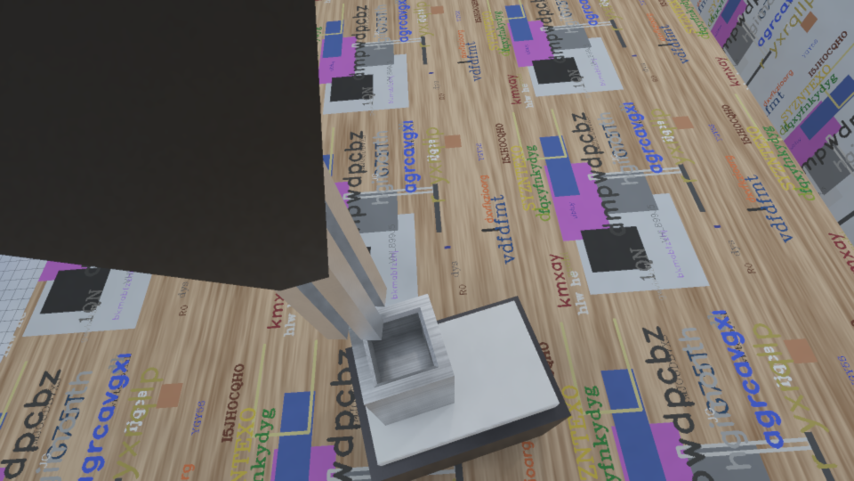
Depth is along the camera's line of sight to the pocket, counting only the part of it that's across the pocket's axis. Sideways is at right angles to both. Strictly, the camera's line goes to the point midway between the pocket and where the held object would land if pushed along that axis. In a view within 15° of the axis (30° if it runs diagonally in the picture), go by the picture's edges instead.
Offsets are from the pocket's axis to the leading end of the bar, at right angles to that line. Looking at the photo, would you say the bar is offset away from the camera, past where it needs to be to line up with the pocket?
Yes

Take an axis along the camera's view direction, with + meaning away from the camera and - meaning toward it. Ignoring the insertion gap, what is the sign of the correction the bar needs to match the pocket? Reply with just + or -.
-

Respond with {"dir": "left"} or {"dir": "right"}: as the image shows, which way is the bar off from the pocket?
{"dir": "left"}

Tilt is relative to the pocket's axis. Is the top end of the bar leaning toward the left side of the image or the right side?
Left side

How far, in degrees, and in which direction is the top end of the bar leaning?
3.5° to the left

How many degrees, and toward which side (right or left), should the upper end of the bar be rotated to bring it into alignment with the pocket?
3.5° to the right

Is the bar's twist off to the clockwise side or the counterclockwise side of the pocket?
clockwise

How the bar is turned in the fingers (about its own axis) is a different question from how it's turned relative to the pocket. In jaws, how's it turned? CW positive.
+20.2°

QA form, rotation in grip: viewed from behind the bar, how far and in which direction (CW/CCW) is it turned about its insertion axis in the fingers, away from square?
20.2° CW

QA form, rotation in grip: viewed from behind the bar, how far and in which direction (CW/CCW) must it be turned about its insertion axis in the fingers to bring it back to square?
20.2° CCW
